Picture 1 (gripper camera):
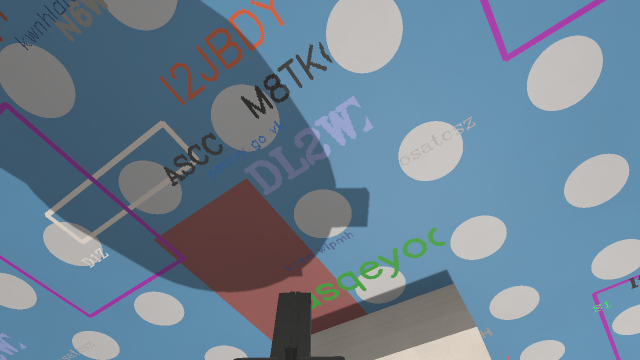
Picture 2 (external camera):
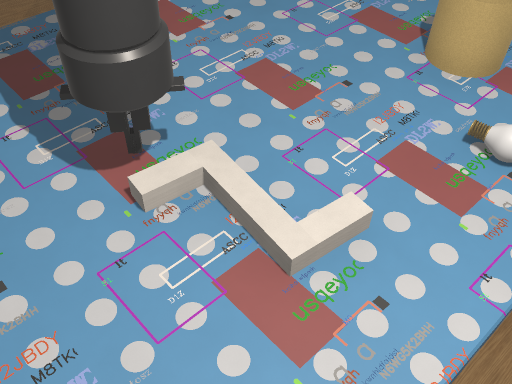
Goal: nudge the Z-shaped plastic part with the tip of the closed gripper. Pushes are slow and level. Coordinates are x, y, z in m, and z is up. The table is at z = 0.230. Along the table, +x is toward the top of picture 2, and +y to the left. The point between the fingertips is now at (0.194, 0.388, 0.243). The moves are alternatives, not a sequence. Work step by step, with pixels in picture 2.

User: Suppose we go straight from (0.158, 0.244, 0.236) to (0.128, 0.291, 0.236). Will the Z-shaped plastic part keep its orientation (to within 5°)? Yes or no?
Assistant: Center of mass: (247, 202)
Path: (291, 184) to (238, 209)
Looking along the push, its line passes 0.001 m right of the center of mass.
That leaves almost no lever to turn it.
Answer: Yes

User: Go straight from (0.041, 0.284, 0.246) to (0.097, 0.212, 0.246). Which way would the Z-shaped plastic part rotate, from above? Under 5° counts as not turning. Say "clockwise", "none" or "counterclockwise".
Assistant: Center of mass: (247, 202)
Path: (244, 289) to (335, 230)
Looking along the push, its line passes 0.071 m right of the center of mass.
Pushing on the right turns it counterclockwise.
Answer: counterclockwise

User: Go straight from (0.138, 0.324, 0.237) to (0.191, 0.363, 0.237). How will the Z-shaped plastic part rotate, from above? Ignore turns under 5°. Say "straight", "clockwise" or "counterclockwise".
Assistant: Center of mass: (247, 202)
Path: (200, 199) to (163, 157)
Looking along the push, its line passes 0.029 m left of the center of mass.
Pushing on the left turns it clockwise.
Answer: clockwise

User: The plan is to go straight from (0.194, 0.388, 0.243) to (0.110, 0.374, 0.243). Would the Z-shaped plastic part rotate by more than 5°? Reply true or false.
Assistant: Center of mass: (247, 202)
Path: (135, 150) to (136, 218)
Looking along the push, its line passes 0.093 m right of the center of mass.
Pushing on the right turns it counterclockwise.
Answer: true

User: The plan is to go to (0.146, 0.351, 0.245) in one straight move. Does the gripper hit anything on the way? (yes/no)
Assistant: Path of the gripper's tip: (135, 150) to (168, 185)
Height above the table: 0.013 m to 0.015 m
After 0.030 m, a finger hits the Z-shaped plastic part at (157, 163).
Answer: yes
